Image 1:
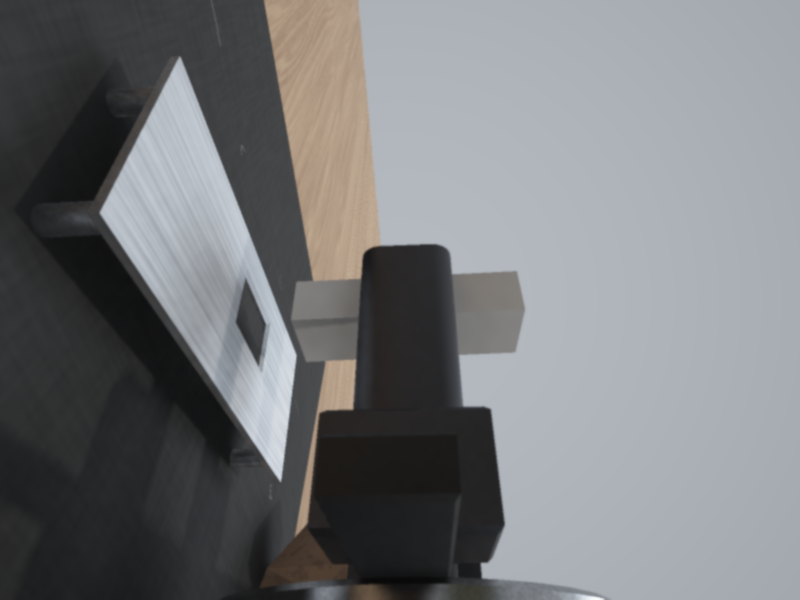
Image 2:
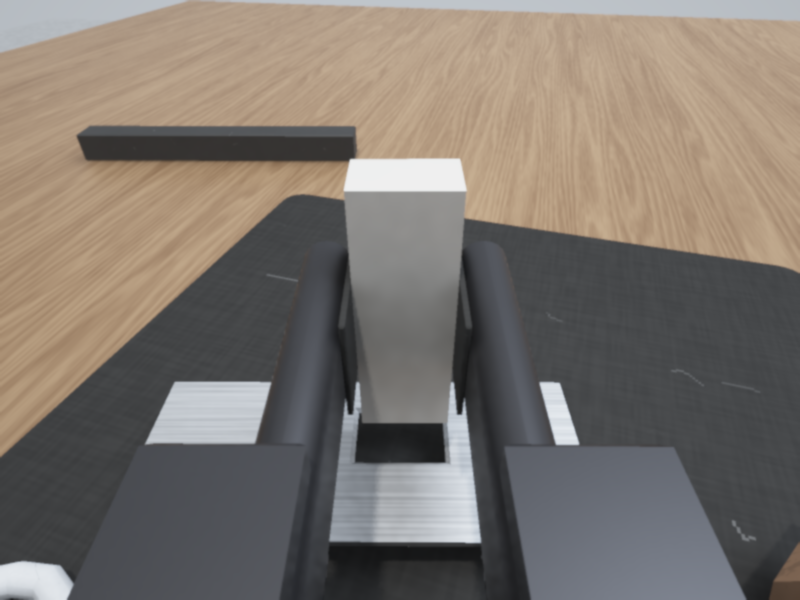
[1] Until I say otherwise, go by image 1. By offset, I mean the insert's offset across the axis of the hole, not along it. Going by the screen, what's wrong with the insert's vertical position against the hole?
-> It's low

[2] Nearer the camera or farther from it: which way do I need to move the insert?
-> Nearer the camera.

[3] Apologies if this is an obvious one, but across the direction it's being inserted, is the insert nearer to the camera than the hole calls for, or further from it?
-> further

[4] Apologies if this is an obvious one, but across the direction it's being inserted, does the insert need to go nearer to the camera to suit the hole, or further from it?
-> nearer
